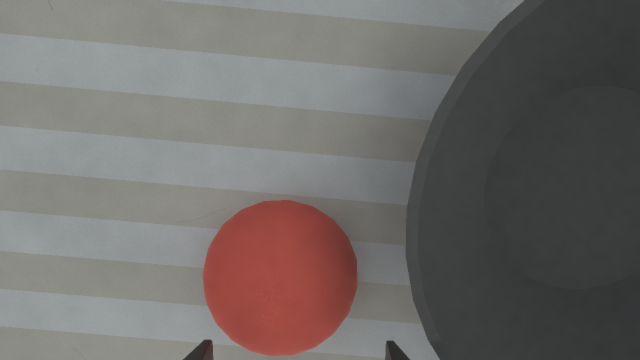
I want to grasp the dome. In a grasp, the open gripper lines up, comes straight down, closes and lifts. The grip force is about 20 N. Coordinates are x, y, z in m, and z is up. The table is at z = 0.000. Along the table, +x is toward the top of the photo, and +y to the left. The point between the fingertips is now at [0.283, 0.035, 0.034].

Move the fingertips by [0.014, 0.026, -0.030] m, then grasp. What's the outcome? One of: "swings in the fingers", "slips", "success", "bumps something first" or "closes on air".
bumps something first

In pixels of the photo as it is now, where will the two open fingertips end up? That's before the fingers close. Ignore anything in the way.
[165, 277] and [310, 278]

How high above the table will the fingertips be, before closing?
0.004 m

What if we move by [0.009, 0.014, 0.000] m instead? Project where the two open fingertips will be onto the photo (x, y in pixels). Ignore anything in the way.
[169, 329] and [343, 330]

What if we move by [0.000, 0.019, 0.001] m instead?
[157, 354] and [330, 355]

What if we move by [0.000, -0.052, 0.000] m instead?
[363, 353] and [536, 354]
